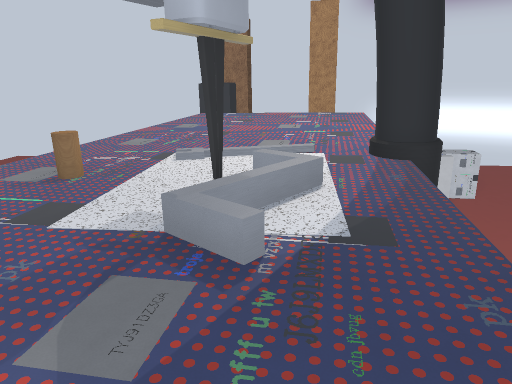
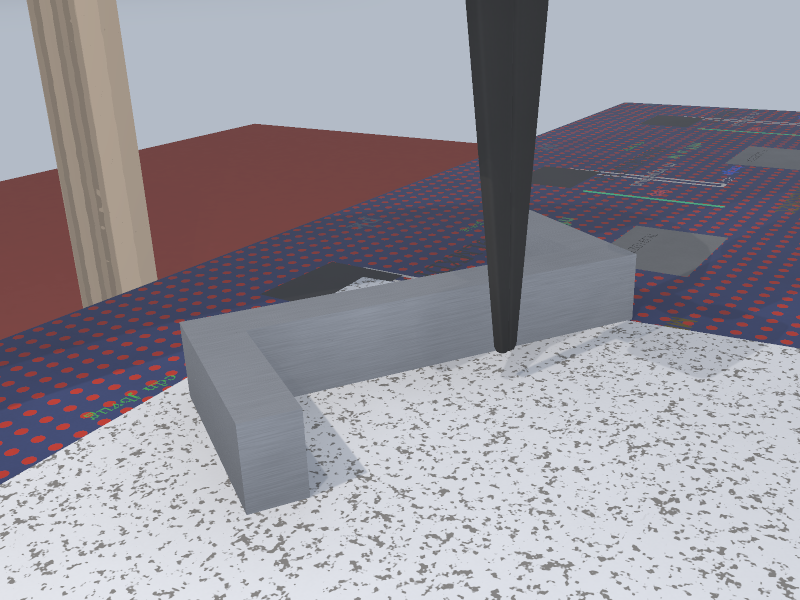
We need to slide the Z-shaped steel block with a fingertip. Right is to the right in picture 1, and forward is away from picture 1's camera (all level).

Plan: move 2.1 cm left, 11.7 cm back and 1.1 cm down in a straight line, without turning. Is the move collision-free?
No.
